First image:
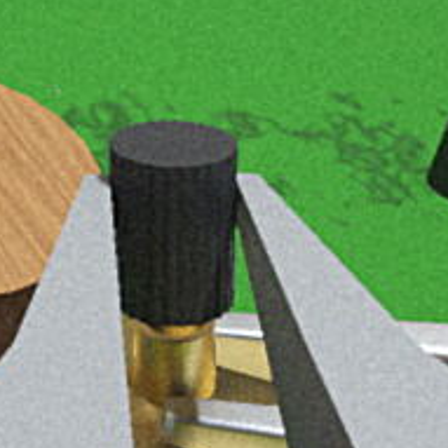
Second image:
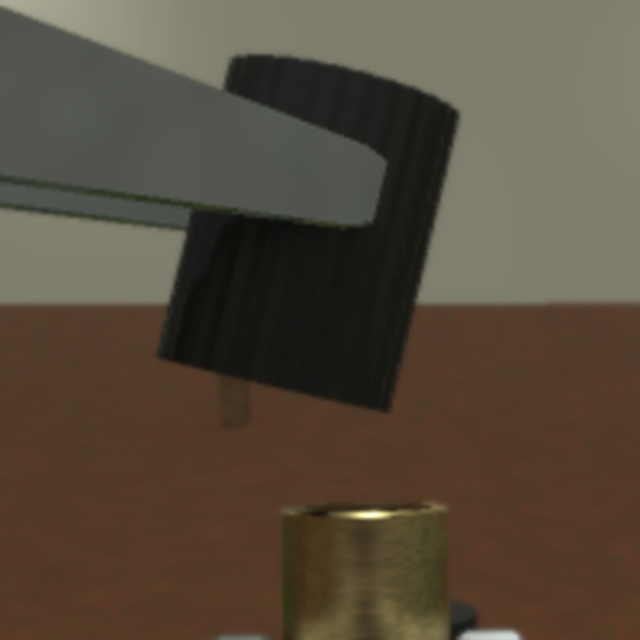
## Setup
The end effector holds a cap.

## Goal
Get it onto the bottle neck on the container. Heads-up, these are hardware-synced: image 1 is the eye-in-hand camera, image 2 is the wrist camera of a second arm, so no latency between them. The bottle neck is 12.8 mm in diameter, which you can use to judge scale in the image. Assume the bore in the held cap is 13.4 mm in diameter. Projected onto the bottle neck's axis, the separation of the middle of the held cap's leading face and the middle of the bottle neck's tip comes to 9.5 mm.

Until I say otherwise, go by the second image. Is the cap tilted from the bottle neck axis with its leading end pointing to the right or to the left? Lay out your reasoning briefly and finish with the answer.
Leading end at (272, 385)
20 mm back along its center line: (332, 136)
If it were straight, that would be at (270, 130)
The difference has a component of 62.5 px to the right
At about 12.82 px/mm, that's 62.5 / 12.82 = 4.9 mm
Its tail end leans asin(4.9 / 20) = 14° that way, so its leading end points to the left
Final answer: left

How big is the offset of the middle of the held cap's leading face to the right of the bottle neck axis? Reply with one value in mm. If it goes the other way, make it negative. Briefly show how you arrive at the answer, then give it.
Leading end at (272, 385), bottle neck at (364, 507)
Gap along the axis ≈ 9.5 mm
Pushed straight on, it lands at (273, 508)
Its miss has a component of 90.8 px to the left
Scale that way ≈ 13.03 px/mm
Offset = 90.8 / 13.03 = 7.0 mm
Final answer: -7.0

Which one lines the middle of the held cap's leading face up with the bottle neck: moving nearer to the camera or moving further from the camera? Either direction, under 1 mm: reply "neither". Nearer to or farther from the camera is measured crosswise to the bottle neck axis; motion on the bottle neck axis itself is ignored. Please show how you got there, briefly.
The second image: leading end at (272, 385), bottle neck at (364, 507)
The first image: leading end at (171, 295), bottle neck at (174, 312)
Let g be the gap along the axis, d the offset away from the second image's camera, and s the offset to the right in the second image
s ≈ -7.0 mm
In the second image it looks 9.5 mm out along the axis: 1.0 g + 0.06 d = 9.5
In the first image it looks -0.5 mm across the axis (right is positive): -1.0 d - 0.02 s = -0.5
Solving: g = 9.5 mm, d = 0.6 mm
Final answer: neither

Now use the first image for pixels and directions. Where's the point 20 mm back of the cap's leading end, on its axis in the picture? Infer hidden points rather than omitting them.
(172, 168)

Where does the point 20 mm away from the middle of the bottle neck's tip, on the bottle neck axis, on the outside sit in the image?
(175, 208)

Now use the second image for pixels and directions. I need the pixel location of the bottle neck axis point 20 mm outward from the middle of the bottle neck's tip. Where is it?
(361, 249)

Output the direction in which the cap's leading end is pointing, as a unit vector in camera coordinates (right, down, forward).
[-0.23, 0.97, -0.09]

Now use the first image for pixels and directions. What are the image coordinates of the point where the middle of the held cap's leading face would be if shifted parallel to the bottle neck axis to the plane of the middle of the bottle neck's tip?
(171, 344)
